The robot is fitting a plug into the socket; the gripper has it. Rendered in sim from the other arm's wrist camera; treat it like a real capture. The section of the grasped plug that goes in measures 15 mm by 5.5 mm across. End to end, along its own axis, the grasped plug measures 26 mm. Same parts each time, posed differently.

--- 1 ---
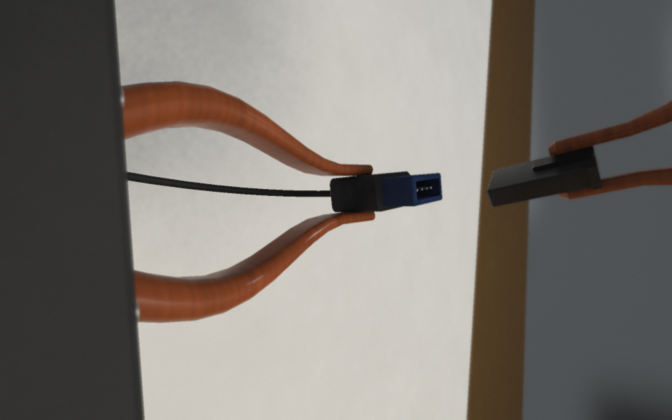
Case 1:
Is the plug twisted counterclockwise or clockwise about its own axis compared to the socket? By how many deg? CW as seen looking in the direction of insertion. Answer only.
counterclockwise, 21.7 degrees
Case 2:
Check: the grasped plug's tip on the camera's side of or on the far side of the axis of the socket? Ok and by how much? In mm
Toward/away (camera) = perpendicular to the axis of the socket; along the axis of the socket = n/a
far side, 2 mm
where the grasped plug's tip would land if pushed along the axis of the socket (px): (431, 191)
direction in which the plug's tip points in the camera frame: [-0.81, 0.20, 0.56]

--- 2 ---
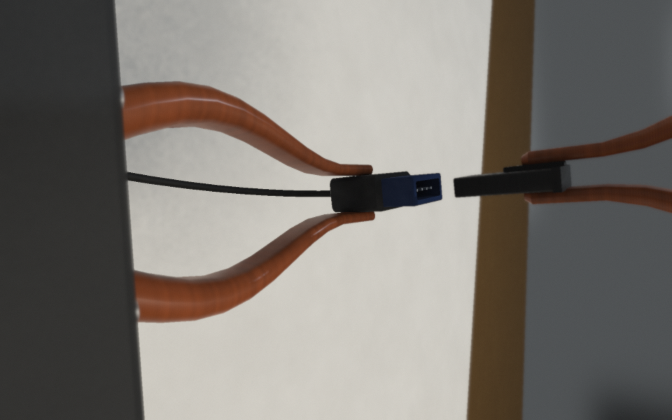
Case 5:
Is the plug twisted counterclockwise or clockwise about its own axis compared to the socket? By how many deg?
0.0 degrees
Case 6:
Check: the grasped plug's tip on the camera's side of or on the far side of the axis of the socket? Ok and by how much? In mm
camera's side, 5 mm
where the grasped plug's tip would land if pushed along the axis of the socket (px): (420, 188)
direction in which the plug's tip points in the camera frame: [-0.80, 0.05, 0.60]

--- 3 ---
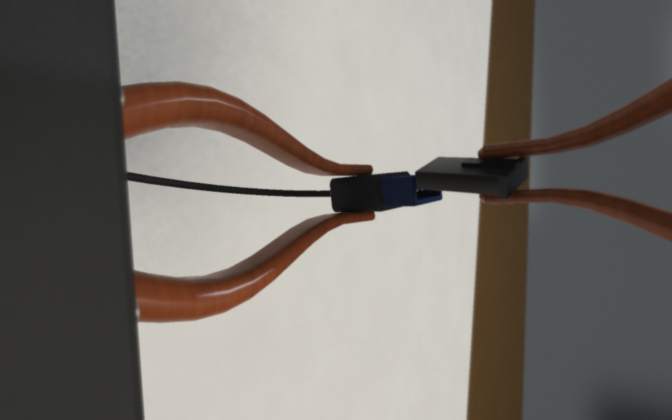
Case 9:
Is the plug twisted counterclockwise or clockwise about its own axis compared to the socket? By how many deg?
counterclockwise, 15.2 degrees
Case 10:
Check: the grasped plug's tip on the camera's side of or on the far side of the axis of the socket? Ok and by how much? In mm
camera's side, 6 mm
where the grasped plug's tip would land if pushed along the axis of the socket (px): (417, 173)
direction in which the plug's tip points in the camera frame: [-0.76, -0.11, 0.65]

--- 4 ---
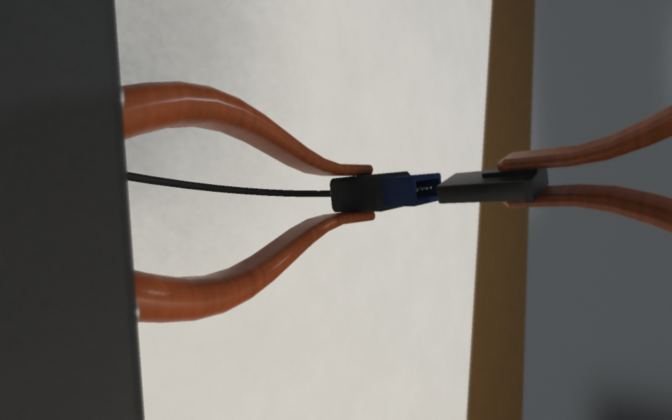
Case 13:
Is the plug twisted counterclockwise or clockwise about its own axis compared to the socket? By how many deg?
counterclockwise, 12.1 degrees
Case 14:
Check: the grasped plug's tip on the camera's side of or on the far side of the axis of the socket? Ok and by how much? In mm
camera's side, 2 mm
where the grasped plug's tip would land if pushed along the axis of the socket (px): (426, 189)
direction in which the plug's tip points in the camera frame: [-0.76, 0.02, 0.65]

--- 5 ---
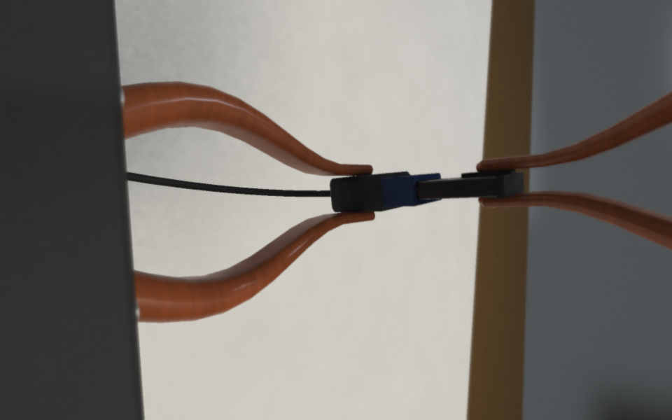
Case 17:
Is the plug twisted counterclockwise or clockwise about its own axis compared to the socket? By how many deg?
0.0 degrees
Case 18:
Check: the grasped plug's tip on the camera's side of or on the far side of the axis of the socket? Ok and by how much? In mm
0 mm
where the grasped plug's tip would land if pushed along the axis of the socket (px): (428, 188)
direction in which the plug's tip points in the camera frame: [-0.75, 0.01, 0.66]

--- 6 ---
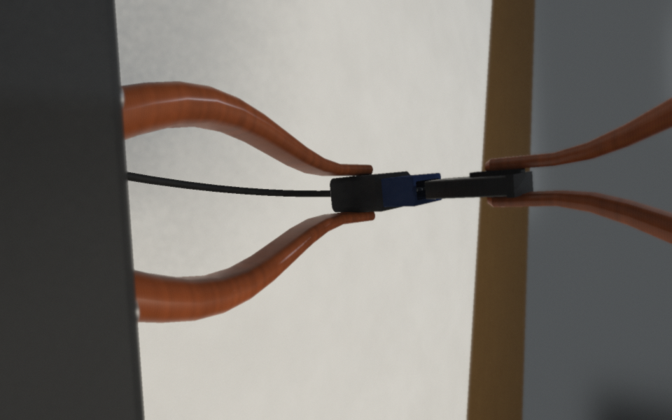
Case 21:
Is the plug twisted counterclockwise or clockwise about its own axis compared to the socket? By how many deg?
0.0 degrees
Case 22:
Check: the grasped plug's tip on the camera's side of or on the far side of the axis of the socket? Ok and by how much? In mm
0 mm
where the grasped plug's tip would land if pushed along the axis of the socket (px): (428, 188)
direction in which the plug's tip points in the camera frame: [-0.75, 0.01, 0.66]

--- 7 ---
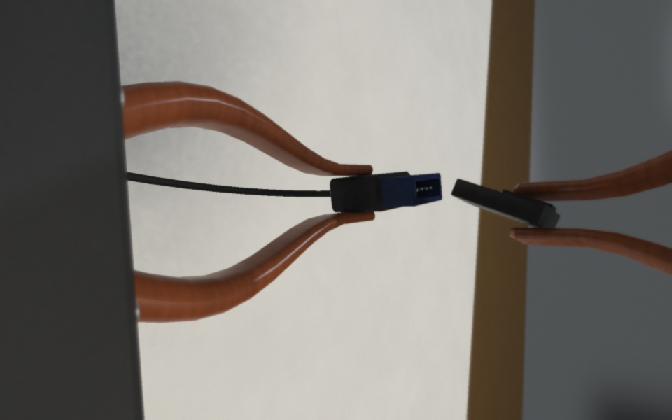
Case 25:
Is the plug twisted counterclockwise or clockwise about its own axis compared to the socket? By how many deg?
clockwise, 18.2 degrees
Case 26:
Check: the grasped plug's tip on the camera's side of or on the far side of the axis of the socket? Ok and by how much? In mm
far side, 5 mm
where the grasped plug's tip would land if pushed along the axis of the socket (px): (435, 192)
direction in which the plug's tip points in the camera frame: [-0.68, -0.33, 0.66]
